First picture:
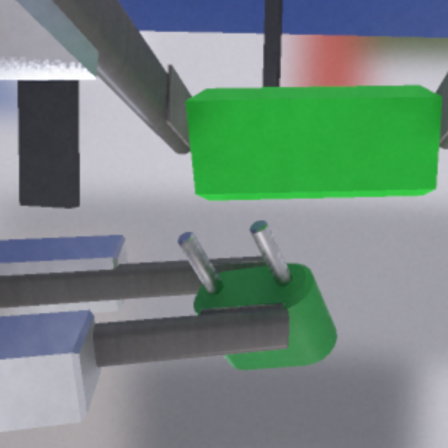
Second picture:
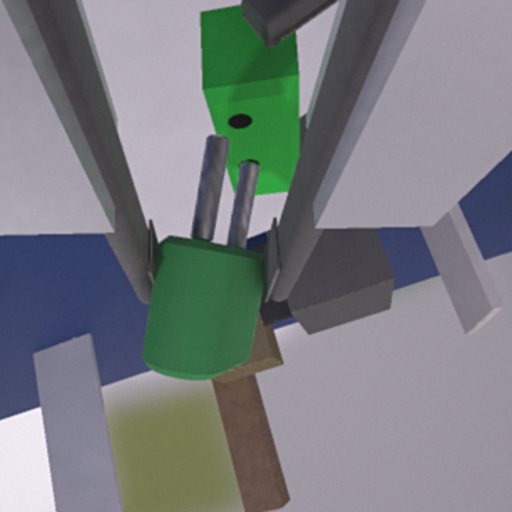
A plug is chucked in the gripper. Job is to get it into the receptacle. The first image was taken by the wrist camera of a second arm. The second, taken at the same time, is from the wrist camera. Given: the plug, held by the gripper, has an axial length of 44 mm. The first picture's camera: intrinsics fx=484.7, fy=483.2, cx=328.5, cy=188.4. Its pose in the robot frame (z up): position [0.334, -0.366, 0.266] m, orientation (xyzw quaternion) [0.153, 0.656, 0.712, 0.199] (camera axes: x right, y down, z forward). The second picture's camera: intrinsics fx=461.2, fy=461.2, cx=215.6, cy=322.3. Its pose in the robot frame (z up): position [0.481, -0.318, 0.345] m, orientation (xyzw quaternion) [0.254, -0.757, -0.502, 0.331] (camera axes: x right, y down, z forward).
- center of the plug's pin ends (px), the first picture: (220, 230)
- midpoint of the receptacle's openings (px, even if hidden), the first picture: (291, 182)
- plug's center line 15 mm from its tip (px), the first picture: (244, 274)
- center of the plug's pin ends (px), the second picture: (236, 151)
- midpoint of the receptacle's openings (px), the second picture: (245, 145)
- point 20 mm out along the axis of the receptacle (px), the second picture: (248, 223)
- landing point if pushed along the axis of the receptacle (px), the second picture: (233, 99)
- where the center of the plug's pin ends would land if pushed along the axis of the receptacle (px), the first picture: (216, 184)
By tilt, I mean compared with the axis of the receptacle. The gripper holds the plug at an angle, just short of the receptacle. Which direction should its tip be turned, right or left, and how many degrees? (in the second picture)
Left, 13.3 degrees
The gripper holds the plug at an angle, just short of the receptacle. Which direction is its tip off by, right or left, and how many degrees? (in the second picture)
Right, 13.3 degrees
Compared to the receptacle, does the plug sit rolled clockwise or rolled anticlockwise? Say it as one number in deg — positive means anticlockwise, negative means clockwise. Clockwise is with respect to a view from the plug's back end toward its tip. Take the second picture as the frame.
+10.9
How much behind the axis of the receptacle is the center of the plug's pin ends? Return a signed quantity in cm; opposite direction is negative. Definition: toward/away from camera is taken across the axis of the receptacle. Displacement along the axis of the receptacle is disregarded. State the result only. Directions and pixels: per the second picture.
-1.70
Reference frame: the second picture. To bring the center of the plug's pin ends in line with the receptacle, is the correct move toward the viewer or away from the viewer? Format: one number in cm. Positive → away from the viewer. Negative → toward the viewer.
+1.70
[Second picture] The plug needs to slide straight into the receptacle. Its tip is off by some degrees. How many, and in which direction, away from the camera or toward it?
18.0 degrees, toward the camera.
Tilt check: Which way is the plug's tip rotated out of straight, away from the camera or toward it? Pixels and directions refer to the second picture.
The tip is rotated 18.0° toward the camera.
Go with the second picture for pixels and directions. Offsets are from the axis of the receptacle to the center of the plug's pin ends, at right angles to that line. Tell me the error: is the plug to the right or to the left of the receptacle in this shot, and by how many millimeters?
To the left, 2.0 millimeters
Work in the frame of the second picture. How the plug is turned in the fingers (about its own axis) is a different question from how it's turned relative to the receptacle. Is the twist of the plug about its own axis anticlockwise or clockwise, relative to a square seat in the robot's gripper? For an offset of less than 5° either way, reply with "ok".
anticlockwise
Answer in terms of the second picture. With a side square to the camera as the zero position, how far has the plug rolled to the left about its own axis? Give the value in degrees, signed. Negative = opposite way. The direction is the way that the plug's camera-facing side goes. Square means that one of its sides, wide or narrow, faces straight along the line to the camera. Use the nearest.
+22.1
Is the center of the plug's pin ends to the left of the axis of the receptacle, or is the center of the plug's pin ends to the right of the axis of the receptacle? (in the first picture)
left
